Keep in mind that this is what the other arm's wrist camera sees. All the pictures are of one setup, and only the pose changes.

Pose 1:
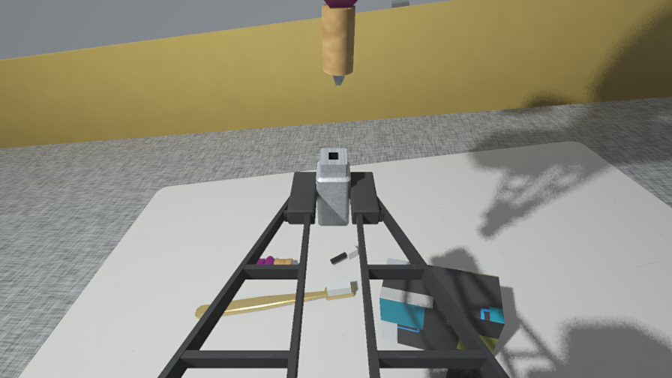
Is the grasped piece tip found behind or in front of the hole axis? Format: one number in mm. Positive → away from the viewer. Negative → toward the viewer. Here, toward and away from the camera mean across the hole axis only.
1.4
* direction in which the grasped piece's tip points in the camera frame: [0.00, 0.80, 0.60]

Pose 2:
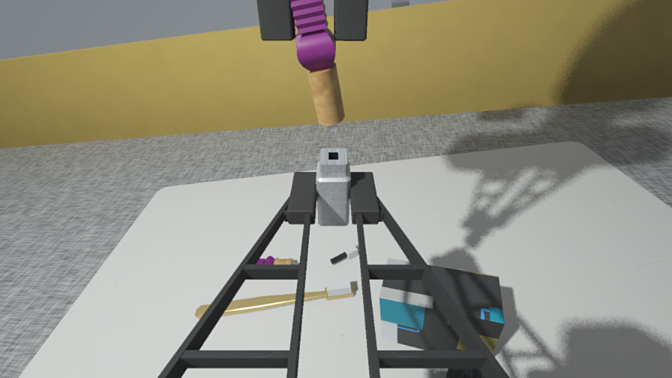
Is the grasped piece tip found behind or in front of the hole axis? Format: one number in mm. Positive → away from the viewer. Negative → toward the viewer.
1.6
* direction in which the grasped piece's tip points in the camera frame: [0.18, 0.81, 0.56]

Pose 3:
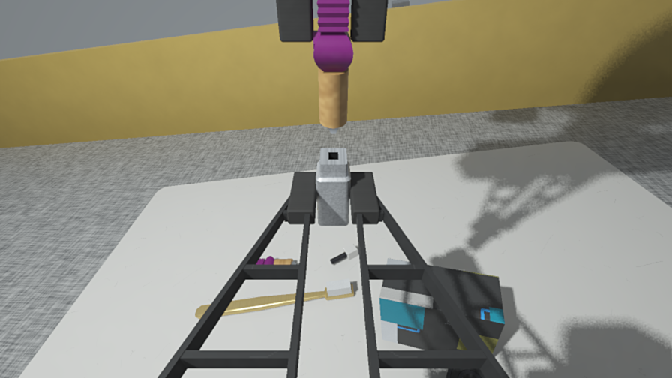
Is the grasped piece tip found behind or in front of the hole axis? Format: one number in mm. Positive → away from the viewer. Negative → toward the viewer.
0.0
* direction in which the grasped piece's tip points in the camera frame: [0.00, 0.80, 0.60]

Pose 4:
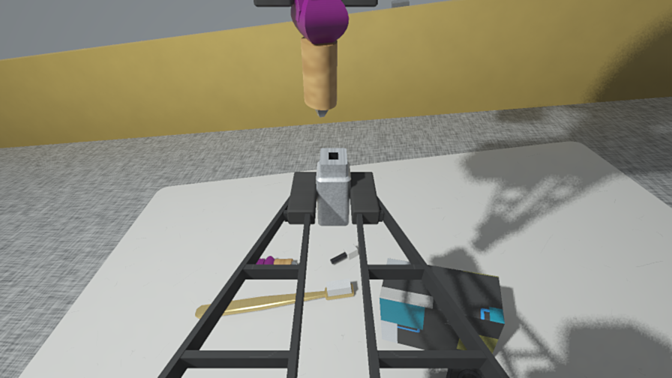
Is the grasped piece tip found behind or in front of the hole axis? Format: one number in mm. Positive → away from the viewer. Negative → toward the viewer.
-7.5
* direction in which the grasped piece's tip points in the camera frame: [0.00, 0.78, 0.63]

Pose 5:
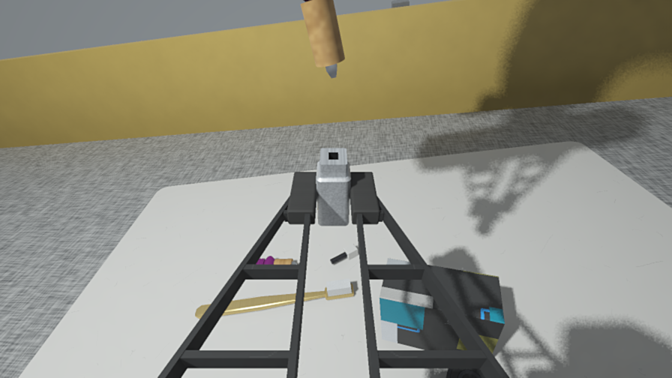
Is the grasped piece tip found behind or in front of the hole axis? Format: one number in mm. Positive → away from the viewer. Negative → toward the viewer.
2.6
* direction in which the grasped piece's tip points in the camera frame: [0.23, 0.84, 0.50]

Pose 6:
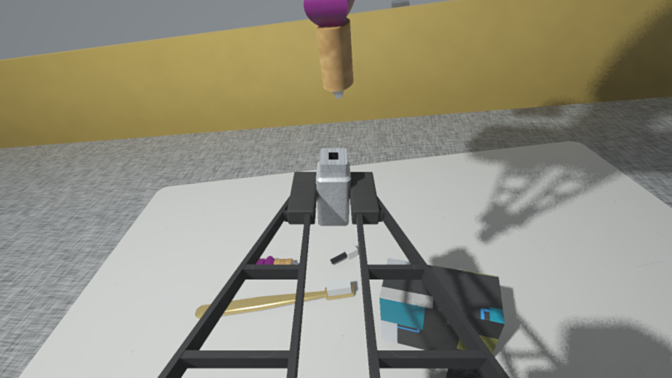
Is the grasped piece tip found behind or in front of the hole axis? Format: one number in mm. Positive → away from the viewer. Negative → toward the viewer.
-0.4
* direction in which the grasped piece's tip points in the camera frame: [0.10, 0.75, 0.66]

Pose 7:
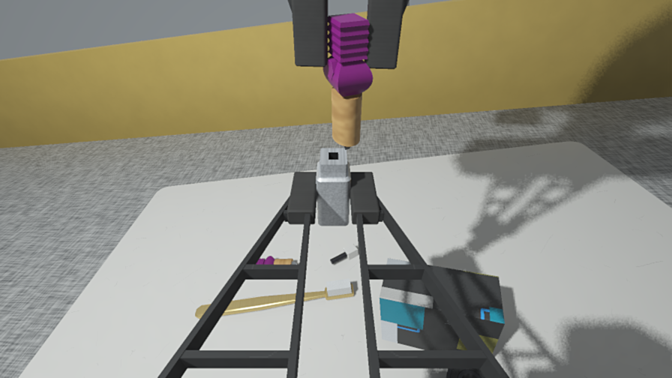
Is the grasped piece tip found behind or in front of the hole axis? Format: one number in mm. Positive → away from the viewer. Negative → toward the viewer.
1.5
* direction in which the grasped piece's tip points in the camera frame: [0.01, 0.76, 0.65]
